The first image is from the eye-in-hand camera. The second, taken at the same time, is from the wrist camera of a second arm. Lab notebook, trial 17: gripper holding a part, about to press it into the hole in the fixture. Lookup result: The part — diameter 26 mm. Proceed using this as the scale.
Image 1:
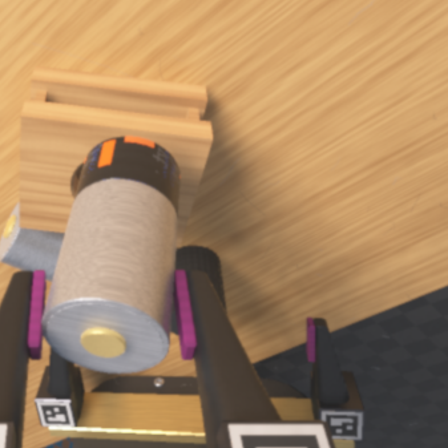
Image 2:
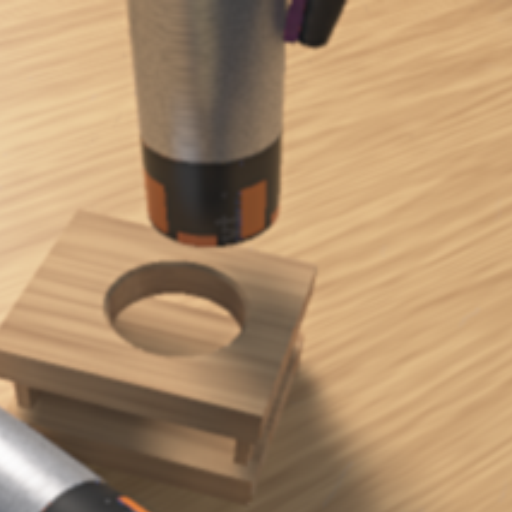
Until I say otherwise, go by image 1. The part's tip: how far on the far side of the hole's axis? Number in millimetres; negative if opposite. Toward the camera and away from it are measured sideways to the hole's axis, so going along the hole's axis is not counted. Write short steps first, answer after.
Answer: Image 1: leading end at (131, 173), hole at (117, 188)
Image 2: leading end at (213, 210), hole at (176, 306)
Let g be the gap along the axis, d the offset away from image 1's camera, and s the offset to the right in image 1
s ≈ 3.6 mm
In image 1 it looks -4.1 mm out along the axis: 0.7 g + 0.72 d - 0.01 s = -4.1
In image 2 it looks 18.2 mm out along the axis: 0.78 g - 0.61 d - 0.12 s = 18.2
Solving: g = 11.1 mm, d = -16.4 mm
So: -16.4

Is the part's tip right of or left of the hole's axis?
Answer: Right

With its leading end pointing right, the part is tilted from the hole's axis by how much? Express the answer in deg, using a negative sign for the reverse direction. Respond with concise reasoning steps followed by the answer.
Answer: Leading end at (131, 173)
50 mm back along its center line: (103, 339)
If it were straight, that would be at (126, 343)
The difference has a component of 22.3 px left
At about 5.03 px/mm, that's 22.3 / 5.03 = 4.4 mm
Its tail end leans asin(4.4 / 50) = 5° that way, so its leading end points right
So: 5
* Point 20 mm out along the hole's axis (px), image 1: (115, 239)
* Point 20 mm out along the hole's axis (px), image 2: (179, 213)
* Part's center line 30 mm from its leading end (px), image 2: (208, 41)
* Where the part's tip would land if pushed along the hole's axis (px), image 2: (210, 259)
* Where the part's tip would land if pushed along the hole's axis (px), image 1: (132, 147)
